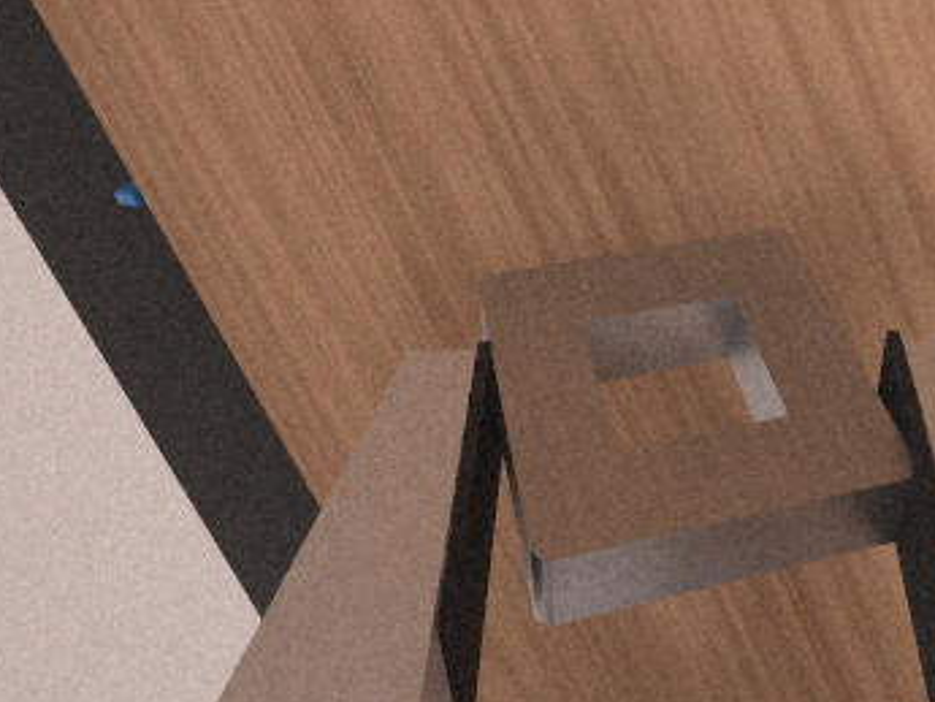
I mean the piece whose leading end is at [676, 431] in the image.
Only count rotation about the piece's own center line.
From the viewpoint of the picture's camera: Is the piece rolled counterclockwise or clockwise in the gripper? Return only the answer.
counterclockwise
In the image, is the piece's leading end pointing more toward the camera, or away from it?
away
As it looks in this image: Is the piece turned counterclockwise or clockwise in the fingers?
counterclockwise
